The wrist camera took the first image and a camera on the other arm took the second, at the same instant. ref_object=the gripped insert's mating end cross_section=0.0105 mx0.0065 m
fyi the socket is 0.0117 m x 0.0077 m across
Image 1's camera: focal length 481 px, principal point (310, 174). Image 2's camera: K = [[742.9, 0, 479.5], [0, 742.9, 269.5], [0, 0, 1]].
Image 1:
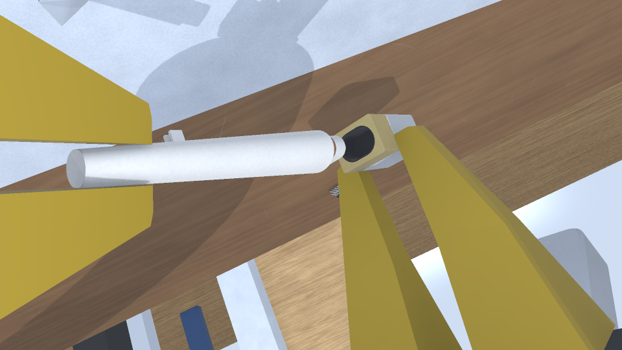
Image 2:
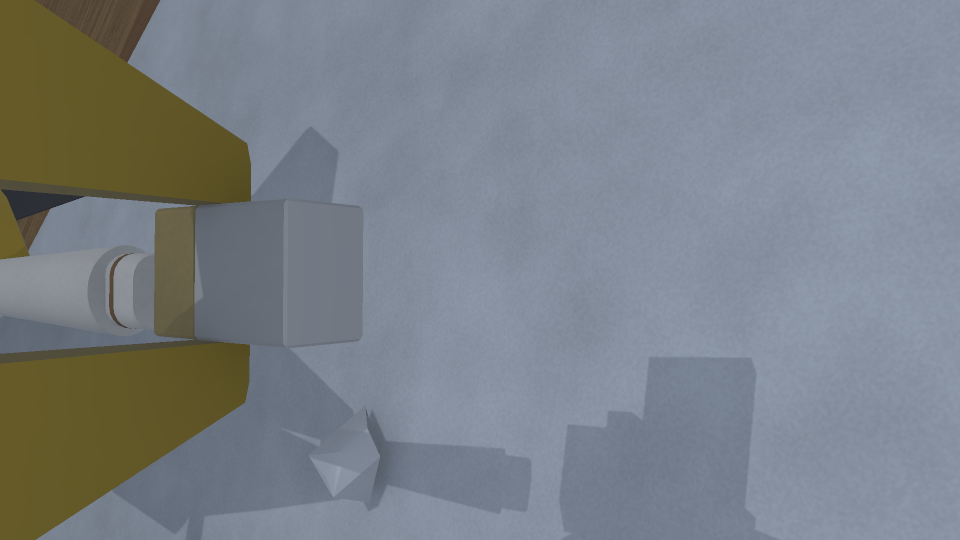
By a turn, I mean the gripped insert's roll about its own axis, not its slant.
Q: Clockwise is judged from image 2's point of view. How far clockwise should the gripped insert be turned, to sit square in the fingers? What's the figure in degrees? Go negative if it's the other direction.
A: -24

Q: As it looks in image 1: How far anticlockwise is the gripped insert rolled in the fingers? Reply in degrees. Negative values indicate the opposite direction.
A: +24

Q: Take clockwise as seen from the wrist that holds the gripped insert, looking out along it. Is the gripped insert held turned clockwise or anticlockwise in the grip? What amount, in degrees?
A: 24° anticlockwise

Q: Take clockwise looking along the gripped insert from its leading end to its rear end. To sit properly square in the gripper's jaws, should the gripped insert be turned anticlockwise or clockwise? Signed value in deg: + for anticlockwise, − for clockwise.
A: +24

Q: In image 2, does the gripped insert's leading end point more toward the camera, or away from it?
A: toward
